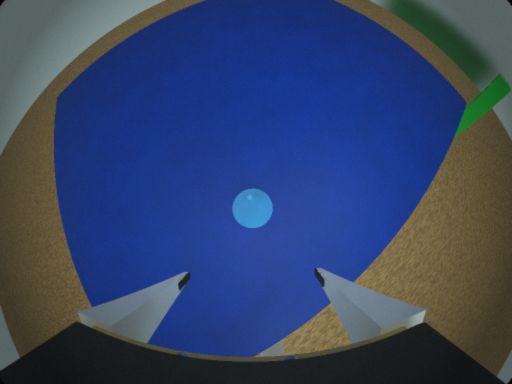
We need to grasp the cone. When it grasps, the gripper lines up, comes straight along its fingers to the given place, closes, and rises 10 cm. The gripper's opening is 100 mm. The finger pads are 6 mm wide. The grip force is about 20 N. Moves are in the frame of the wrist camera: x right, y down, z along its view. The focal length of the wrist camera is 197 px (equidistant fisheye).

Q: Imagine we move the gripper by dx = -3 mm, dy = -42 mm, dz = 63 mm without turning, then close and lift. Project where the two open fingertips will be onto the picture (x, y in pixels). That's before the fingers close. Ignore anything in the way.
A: [203, 215] and [296, 211]

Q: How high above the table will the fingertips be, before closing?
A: 26 mm

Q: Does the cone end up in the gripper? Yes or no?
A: No

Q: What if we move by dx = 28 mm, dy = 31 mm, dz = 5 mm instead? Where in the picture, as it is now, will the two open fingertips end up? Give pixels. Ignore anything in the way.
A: [226, 306] and [339, 297]

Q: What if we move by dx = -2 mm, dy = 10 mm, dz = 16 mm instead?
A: [194, 278] and [305, 275]

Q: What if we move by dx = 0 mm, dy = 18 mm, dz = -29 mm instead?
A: [181, 311] and [322, 308]

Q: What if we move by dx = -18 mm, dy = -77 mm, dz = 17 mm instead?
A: [174, 181] and [290, 174]
